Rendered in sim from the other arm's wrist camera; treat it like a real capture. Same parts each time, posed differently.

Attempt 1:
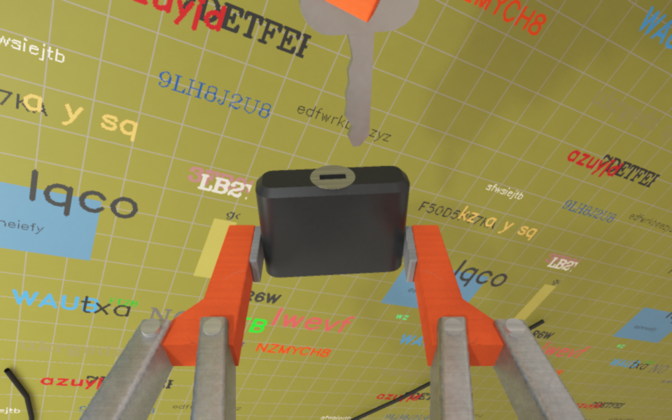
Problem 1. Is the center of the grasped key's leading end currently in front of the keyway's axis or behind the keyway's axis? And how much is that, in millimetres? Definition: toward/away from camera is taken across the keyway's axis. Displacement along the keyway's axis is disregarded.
1.5 mm behind
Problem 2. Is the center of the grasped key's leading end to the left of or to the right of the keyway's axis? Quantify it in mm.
6.4 mm right
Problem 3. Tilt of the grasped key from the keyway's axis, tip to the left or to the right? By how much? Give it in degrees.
0.5 degrees left
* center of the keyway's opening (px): (332,176)
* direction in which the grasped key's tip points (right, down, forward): [0.00, 0.79, 0.62]
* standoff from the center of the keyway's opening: 9.5 mm

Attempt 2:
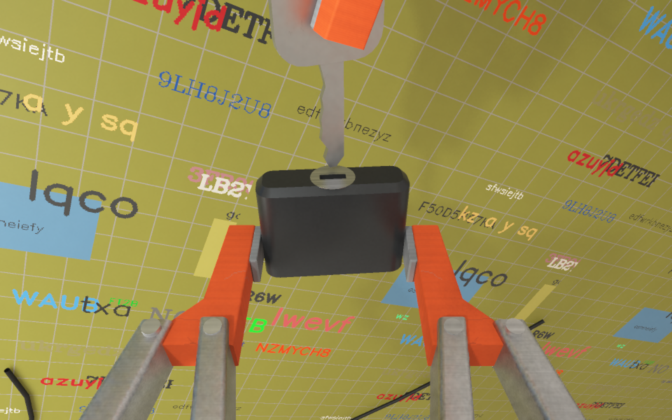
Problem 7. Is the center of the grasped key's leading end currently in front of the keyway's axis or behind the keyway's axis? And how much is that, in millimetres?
3.8 mm behind
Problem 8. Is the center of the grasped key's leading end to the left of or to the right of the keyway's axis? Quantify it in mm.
0.2 mm left
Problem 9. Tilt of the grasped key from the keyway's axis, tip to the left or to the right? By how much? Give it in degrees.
0.4 degrees right
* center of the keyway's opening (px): (332,176)
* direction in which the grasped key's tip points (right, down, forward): [0.01, 0.80, 0.60]
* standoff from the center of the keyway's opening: 1.5 mm

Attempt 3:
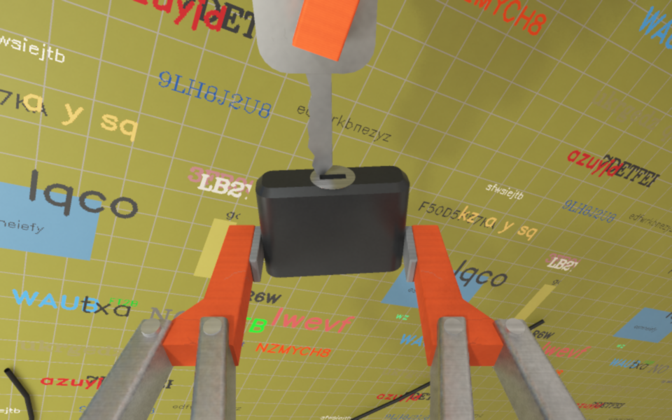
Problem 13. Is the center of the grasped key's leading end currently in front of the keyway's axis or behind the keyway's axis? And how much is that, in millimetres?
2.1 mm behind
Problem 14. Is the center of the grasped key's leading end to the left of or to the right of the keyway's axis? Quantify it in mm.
3.4 mm left
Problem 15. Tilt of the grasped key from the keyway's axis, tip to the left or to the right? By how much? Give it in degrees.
0.1 degrees left
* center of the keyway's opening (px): (332,176)
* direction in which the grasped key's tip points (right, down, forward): [0.00, 0.77, 0.64]
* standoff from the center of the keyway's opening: 0.2 mm

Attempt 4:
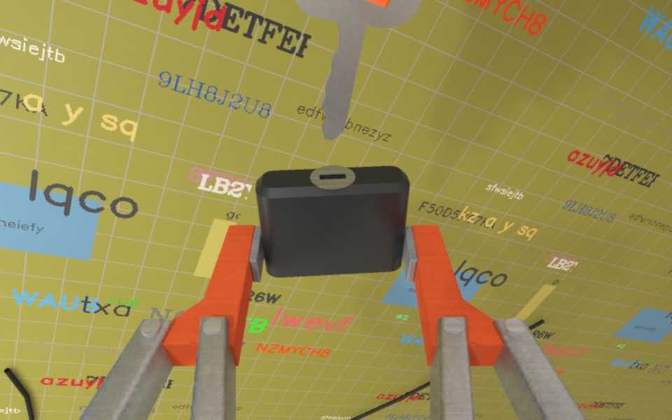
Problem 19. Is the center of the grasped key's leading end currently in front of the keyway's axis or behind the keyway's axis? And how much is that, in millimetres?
3.6 mm in front
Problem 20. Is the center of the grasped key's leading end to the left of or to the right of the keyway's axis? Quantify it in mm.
0.9 mm left
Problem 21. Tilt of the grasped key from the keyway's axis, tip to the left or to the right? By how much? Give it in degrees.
10.0 degrees left
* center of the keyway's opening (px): (332,176)
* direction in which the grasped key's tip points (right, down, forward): [-0.17, 0.73, 0.66]
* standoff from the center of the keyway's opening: 14.1 mm

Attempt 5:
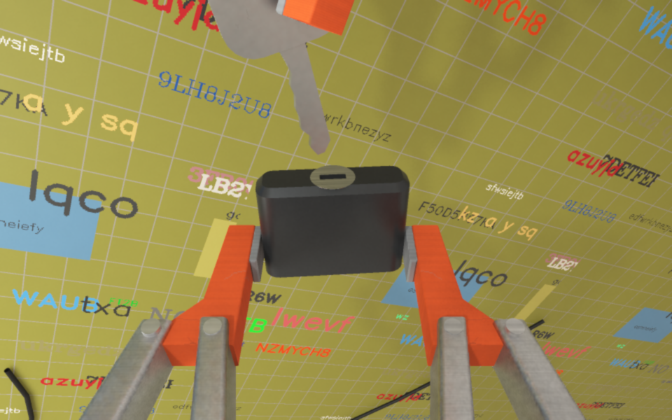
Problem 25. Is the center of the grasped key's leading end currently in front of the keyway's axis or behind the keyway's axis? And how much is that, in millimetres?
0.4 mm in front
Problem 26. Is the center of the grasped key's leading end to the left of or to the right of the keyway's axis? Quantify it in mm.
3.3 mm left
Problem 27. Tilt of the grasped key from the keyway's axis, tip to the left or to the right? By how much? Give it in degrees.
11.7 degrees right
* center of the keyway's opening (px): (332,176)
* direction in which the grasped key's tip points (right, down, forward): [0.21, 0.72, 0.66]
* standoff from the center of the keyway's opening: 8.3 mm

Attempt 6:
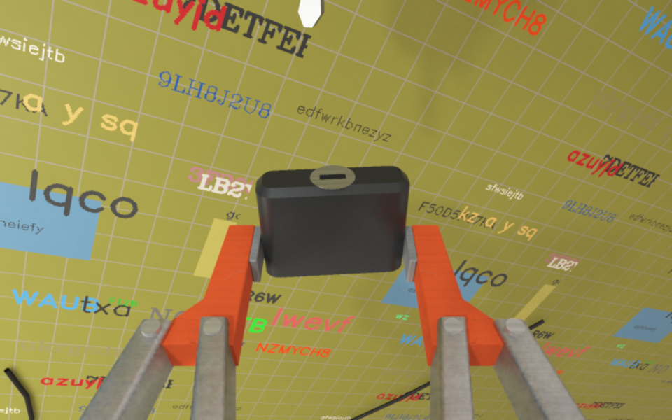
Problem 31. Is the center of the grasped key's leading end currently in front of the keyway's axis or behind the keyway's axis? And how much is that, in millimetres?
0.2 mm in front
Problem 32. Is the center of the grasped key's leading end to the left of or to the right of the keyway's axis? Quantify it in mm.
4.8 mm left
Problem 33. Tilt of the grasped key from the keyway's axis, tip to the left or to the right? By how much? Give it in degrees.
0.7 degrees right
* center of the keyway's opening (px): (332,176)
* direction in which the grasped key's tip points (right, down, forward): [0.02, 0.83, 0.56]
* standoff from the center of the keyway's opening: 41.1 mm

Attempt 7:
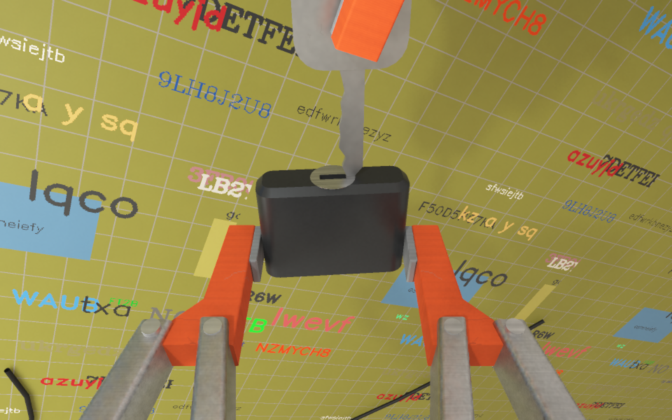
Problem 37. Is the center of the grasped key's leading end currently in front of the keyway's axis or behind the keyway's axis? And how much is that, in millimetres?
0.8 mm behind
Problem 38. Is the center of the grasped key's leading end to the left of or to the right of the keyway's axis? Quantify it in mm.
5.0 mm right
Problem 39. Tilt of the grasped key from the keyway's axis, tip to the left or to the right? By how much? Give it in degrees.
0.4 degrees right
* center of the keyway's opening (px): (332,176)
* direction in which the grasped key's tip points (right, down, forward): [0.01, 0.84, 0.55]
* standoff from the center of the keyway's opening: 0.2 mm
